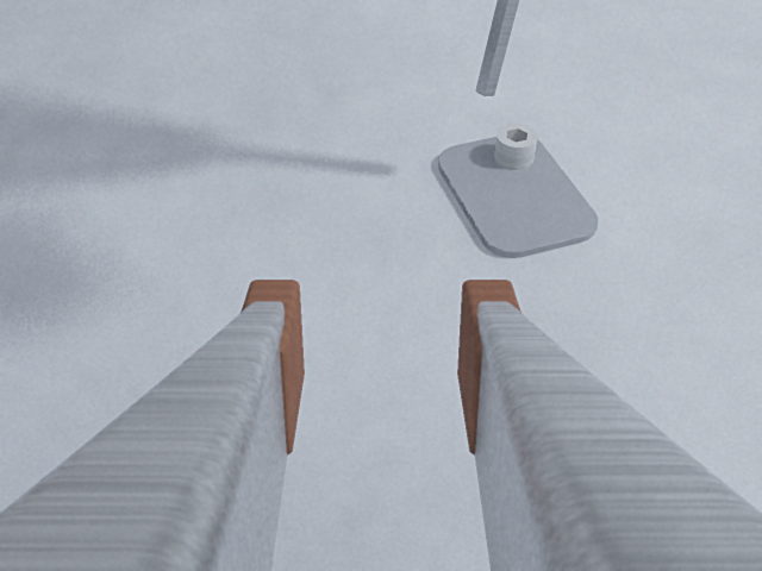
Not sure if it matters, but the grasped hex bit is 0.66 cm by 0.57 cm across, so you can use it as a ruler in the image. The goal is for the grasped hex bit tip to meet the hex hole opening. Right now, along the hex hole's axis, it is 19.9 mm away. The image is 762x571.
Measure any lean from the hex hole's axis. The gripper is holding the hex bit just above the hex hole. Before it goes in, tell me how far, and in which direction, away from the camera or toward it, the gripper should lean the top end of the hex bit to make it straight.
3 degrees, toward the camera

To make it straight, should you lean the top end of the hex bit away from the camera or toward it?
toward

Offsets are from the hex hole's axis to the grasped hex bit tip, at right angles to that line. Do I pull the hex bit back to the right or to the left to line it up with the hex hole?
right

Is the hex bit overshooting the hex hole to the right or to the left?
left

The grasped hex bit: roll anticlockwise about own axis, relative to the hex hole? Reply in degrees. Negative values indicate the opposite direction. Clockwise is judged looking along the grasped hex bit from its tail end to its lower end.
-1

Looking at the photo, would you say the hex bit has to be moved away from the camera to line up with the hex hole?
Yes
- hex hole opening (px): [517, 135]
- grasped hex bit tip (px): [485, 91]
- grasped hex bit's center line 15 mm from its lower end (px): [497, 44]
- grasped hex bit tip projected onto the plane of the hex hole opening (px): [480, 147]
